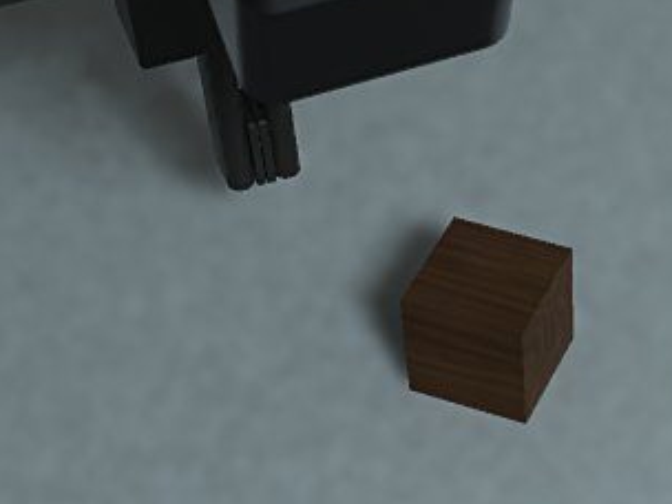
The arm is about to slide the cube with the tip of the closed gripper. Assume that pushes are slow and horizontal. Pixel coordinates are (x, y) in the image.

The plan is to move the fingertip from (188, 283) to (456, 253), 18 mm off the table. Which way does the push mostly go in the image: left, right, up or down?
right

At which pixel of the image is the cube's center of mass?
(489, 320)

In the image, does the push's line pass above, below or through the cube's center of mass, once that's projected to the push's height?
Above it

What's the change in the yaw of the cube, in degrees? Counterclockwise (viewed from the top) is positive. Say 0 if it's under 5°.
-31
